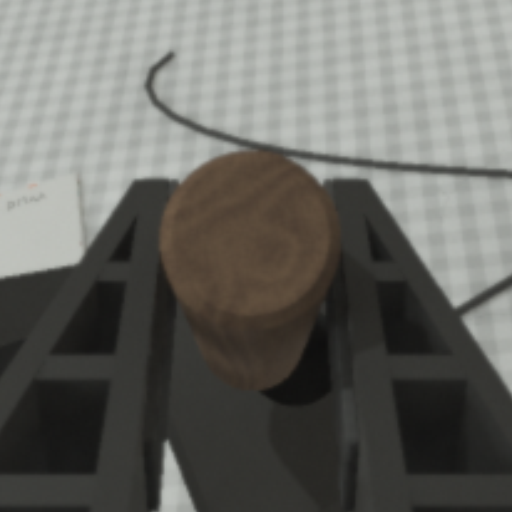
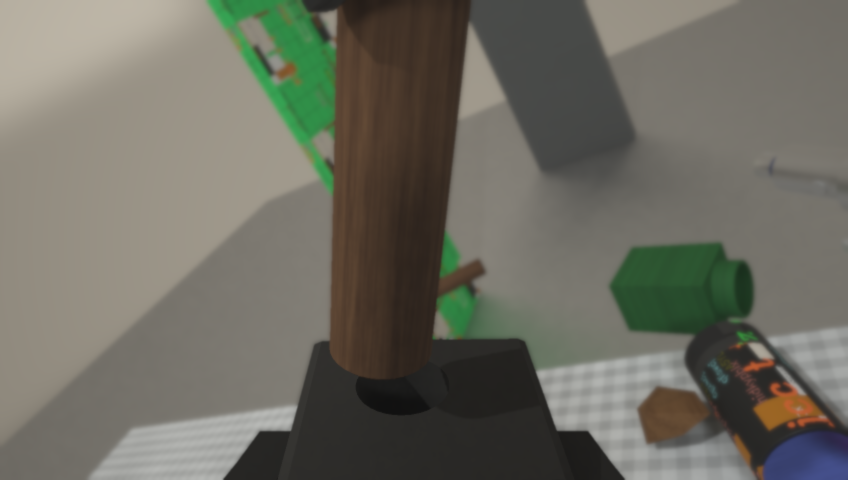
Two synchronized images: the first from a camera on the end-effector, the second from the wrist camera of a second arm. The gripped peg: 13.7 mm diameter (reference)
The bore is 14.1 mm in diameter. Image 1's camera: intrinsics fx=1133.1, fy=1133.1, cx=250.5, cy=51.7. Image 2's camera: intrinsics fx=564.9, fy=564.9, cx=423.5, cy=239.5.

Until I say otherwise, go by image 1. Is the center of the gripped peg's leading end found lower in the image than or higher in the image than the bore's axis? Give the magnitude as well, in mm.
0 mm
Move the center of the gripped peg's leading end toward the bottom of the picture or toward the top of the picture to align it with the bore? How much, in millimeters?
0 mm
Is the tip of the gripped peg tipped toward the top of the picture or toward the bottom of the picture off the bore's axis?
Up
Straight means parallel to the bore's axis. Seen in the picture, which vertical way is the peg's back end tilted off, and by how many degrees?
Down, 5°
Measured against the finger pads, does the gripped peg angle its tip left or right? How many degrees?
0 degrees
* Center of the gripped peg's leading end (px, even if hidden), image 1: (251, 337)
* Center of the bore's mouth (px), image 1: (294, 354)
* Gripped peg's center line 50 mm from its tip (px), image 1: (251, 276)
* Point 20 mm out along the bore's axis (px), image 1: (300, 323)
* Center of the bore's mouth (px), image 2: (402, 383)
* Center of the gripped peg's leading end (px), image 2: (380, 351)
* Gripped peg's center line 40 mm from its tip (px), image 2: (401, 40)
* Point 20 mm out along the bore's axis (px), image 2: (401, 263)
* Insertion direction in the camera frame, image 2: [0.00, 0.92, 0.39]
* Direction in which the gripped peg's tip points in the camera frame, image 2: [-0.09, 0.90, 0.42]
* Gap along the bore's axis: 9 mm
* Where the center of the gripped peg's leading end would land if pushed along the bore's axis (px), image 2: (382, 407)
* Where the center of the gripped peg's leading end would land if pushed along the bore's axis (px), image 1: (251, 350)
